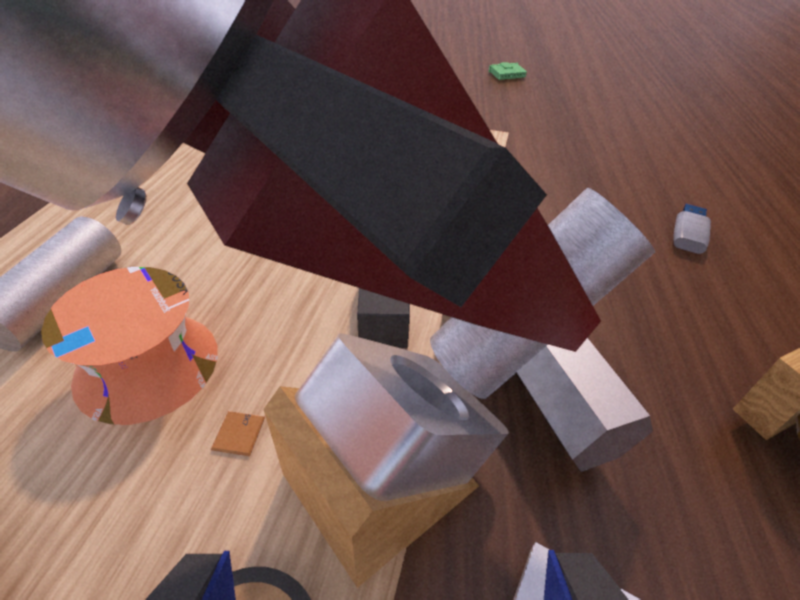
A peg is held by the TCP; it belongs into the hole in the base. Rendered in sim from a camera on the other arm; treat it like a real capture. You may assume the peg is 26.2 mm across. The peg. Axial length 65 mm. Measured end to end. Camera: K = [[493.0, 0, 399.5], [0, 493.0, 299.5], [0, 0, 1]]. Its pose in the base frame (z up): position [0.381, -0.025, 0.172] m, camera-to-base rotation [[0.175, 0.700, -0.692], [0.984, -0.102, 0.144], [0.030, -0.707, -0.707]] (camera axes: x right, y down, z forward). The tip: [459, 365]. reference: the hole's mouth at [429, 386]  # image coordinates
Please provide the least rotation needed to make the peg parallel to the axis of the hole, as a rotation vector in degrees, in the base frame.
[2, -8, 8]

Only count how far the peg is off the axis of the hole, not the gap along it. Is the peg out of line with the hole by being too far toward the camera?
No

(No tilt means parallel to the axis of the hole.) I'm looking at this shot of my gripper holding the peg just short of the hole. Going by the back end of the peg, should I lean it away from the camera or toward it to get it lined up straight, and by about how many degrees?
Away from the camera, 6.3°

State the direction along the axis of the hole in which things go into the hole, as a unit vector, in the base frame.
[0.35, -0.64, -0.69]

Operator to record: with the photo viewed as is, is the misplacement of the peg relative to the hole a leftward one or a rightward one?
Rightward
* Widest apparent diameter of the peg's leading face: 82 px
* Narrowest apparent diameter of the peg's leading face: 24 px
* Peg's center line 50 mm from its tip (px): [580, 256]
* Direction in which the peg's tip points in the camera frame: [-0.68, 0.68, 0.28]
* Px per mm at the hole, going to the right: 3.2
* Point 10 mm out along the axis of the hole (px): [448, 361]

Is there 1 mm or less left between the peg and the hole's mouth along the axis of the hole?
No
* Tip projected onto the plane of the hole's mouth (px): [439, 391]
